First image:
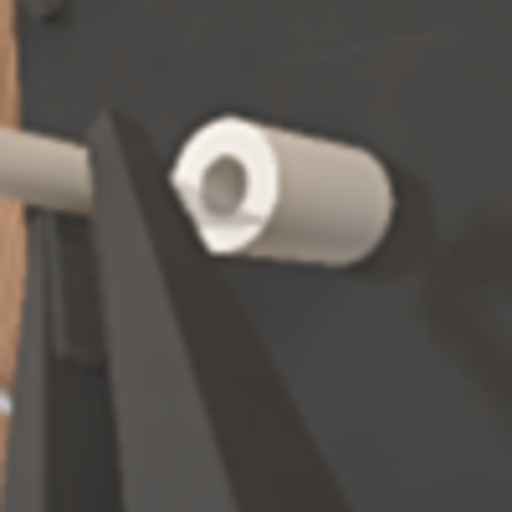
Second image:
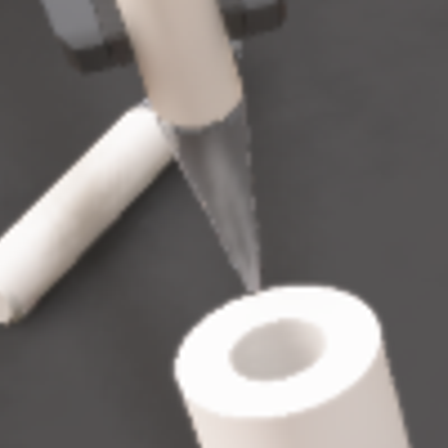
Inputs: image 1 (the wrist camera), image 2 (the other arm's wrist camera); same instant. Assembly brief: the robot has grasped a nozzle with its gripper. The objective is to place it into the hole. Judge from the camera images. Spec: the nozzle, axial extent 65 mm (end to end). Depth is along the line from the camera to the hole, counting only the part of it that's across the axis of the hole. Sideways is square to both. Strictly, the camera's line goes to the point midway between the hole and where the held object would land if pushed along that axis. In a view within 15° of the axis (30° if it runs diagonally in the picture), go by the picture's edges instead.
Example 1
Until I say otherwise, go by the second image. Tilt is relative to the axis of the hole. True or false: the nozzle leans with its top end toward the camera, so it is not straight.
True

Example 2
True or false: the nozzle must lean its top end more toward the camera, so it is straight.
False

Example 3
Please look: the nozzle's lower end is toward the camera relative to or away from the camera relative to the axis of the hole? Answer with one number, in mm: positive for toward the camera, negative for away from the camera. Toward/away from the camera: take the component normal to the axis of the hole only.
-10

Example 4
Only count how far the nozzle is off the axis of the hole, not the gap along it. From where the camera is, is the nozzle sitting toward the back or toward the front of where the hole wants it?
back
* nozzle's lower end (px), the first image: x=257, y=220
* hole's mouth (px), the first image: x=223, y=185
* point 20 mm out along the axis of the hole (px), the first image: x=138, y=170
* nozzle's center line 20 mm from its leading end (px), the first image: x=164, y=200
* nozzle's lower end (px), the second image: x=254, y=286
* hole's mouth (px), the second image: x=278, y=349
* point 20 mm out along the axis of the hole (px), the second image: x=229, y=189
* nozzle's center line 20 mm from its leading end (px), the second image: x=208, y=135
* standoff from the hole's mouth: 1 mm
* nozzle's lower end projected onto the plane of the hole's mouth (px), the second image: x=257, y=296
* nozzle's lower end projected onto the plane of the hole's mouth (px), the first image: x=262, y=221

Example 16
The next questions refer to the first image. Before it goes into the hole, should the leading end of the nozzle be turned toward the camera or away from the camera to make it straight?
away

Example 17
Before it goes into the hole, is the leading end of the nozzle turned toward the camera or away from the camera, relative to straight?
toward
